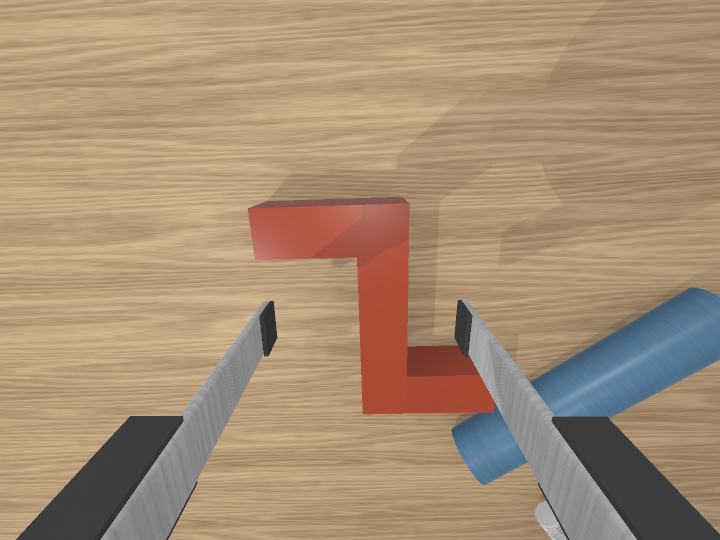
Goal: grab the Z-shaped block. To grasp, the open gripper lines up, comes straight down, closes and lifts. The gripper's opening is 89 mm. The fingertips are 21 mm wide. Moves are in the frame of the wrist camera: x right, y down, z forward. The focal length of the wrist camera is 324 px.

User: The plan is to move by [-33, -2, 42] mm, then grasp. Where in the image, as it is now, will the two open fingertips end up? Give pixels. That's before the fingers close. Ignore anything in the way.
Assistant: [240, 306] and [383, 305]

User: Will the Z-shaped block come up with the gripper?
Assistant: No
